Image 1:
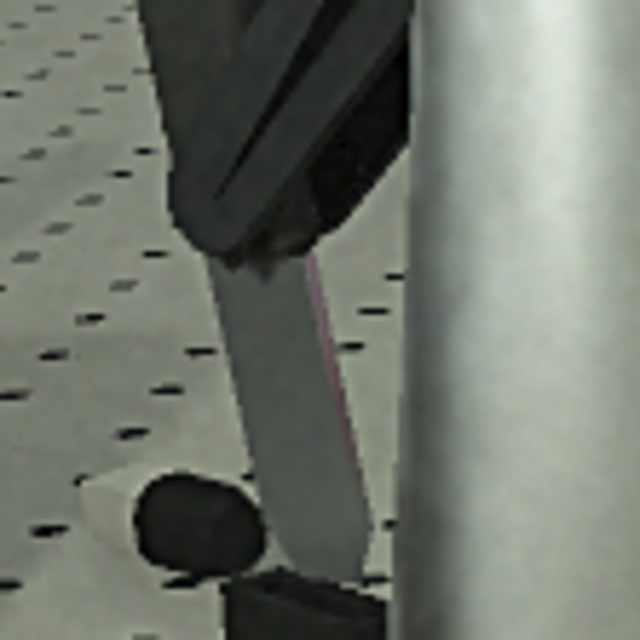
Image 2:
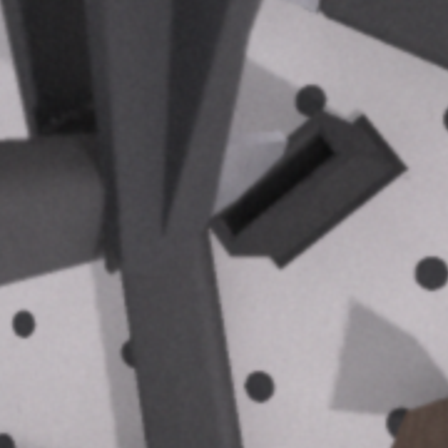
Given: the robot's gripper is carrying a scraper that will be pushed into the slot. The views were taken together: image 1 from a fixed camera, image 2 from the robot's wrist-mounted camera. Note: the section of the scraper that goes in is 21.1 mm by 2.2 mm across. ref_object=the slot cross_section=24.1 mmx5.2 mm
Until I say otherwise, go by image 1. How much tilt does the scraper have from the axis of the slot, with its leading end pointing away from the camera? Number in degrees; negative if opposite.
-2

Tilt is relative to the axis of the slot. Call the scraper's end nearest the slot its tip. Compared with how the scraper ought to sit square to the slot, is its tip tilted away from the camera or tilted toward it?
Toward it

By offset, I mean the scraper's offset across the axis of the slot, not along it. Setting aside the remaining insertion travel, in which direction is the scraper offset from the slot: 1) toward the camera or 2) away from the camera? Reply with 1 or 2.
2

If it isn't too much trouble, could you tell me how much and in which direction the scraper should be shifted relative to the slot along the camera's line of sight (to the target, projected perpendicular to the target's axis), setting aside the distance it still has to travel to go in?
2.3 mm toward the camera

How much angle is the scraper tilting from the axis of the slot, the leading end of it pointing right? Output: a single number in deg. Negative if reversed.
8

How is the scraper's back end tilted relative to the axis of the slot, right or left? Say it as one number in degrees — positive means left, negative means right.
8

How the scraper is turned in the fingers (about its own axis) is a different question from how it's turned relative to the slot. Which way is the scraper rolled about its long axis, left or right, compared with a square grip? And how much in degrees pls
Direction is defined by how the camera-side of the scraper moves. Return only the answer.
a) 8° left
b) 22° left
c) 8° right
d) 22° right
a

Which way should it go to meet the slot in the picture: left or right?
Left

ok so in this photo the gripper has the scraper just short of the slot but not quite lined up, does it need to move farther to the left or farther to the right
farther to the left

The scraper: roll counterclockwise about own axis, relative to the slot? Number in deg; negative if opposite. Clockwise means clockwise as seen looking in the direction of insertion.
2
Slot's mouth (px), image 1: [316, 596]
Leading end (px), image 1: [330, 579]
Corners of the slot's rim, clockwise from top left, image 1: [247, 583], [278, 574], [388, 610], [357, 619]
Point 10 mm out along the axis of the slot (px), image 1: [311, 525]
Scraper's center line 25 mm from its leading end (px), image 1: [291, 403]
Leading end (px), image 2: [258, 174]
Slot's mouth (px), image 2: [274, 184]
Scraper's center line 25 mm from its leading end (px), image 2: [199, 184]
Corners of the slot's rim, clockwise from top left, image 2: [217, 214], [316, 130], [334, 152], [232, 236]
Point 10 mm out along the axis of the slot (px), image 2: [254, 181]
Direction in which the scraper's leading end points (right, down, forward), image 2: [0.49, -0.12, 0.86]
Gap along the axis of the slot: 1.5 mm
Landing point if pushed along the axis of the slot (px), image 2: [261, 174]
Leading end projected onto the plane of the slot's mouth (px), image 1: [331, 590]

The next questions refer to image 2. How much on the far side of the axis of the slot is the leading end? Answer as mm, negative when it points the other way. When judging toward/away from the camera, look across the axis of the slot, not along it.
2.7

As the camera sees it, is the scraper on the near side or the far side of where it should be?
the far side

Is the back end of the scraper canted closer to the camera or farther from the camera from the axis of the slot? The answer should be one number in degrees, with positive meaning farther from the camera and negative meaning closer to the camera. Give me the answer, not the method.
0
